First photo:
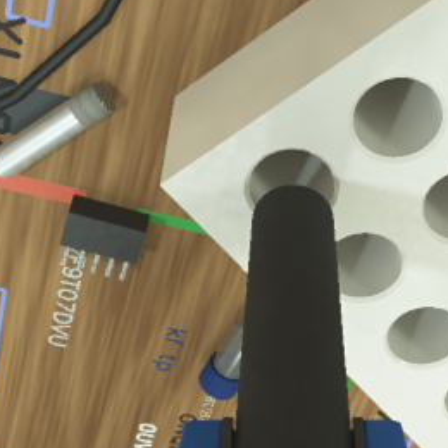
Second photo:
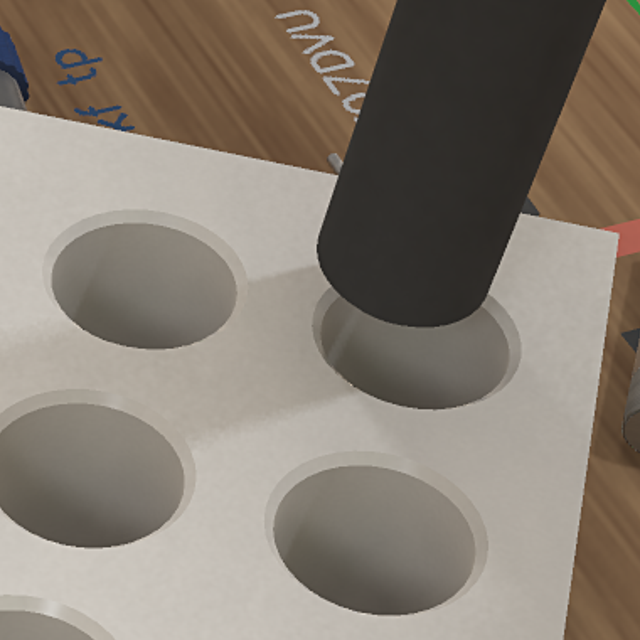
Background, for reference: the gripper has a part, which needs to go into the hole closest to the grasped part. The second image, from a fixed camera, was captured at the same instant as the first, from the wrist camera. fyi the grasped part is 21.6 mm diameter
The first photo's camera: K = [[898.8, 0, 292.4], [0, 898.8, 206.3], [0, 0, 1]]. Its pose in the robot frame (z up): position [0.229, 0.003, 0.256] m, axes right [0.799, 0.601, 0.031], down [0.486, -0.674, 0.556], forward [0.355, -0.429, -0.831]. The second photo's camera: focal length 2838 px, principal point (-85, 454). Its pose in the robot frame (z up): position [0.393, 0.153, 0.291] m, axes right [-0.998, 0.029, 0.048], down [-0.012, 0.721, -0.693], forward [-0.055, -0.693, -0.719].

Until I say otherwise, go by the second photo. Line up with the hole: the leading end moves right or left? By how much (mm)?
4 mm right
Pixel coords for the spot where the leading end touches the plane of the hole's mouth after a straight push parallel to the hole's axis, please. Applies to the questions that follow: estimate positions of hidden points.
(389, 315)
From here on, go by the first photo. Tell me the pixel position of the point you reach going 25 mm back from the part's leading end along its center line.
(292, 267)
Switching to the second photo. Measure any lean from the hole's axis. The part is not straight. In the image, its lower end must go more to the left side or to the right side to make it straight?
right
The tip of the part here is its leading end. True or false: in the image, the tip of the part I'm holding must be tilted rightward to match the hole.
True
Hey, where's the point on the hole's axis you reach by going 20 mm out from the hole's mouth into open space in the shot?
(446, 213)
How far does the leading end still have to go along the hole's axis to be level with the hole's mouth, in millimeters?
7 mm
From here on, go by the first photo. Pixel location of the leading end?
(292, 217)
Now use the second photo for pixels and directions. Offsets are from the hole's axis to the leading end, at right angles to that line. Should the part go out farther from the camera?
No
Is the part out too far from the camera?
Yes
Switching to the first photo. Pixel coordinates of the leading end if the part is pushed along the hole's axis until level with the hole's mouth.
(292, 203)
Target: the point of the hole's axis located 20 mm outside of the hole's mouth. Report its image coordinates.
(294, 231)
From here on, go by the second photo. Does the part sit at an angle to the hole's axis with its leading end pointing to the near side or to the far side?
Far side
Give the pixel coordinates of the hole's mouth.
(416, 335)
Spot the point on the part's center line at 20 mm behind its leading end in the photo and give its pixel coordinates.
(443, 155)
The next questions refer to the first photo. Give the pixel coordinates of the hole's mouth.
(291, 189)
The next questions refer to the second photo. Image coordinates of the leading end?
(399, 274)
